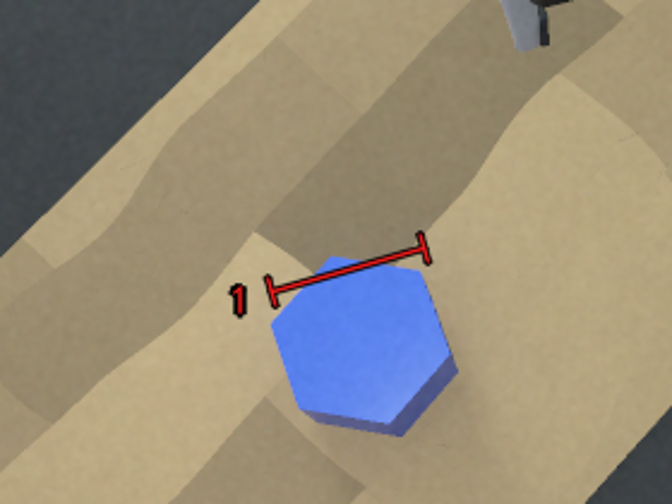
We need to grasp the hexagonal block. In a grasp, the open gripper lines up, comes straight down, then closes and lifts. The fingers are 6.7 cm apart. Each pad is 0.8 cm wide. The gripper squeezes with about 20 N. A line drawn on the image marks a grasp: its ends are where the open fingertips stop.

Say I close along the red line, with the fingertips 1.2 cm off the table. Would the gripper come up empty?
Yes.
